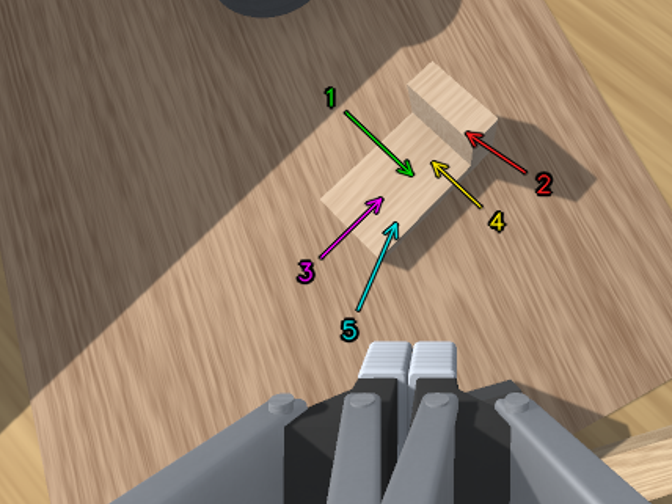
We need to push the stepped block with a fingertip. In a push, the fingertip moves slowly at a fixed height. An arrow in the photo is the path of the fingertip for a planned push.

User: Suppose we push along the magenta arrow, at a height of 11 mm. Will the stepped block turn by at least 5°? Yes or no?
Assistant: No
